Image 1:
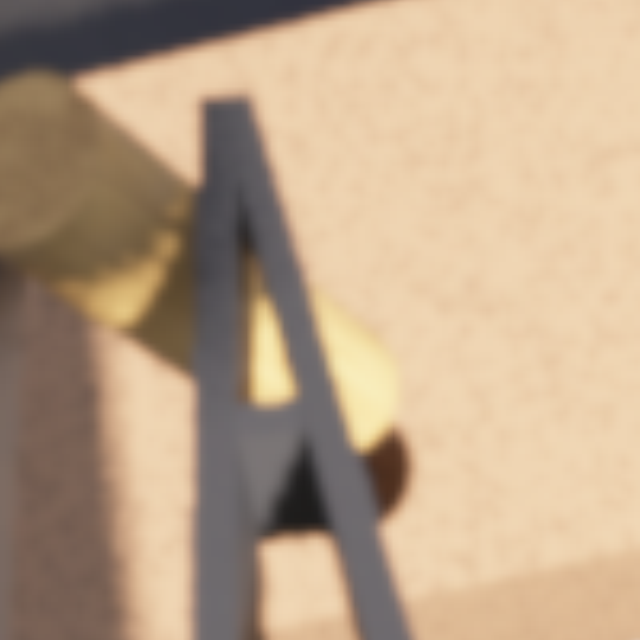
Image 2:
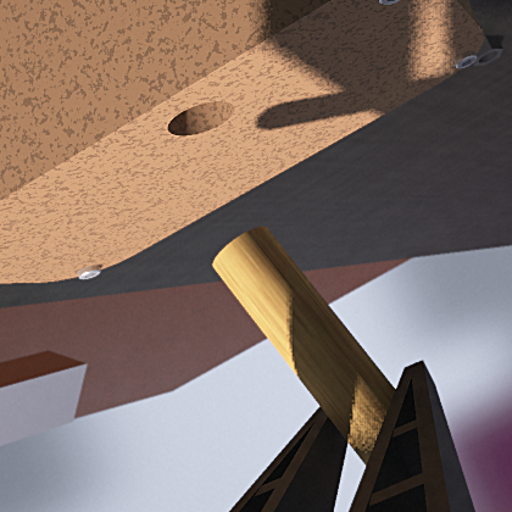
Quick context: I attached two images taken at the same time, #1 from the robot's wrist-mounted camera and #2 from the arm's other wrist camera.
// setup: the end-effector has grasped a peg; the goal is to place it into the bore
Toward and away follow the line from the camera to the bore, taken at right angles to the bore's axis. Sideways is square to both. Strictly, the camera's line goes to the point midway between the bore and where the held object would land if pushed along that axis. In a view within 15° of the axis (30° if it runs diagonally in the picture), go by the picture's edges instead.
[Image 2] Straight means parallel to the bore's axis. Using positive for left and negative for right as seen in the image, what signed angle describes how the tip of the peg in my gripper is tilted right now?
15°
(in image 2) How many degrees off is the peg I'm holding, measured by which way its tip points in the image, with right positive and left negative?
-15°
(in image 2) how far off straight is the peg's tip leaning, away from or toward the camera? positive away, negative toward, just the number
+5°
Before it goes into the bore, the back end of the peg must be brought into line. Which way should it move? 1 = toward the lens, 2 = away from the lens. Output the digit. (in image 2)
2
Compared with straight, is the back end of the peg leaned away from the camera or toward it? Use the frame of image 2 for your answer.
Toward the camera
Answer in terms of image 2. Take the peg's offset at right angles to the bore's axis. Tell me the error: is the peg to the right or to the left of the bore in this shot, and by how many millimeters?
To the left, 1.7 millimeters
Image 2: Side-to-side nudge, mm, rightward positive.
1.7 mm
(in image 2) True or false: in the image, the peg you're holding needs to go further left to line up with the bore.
False
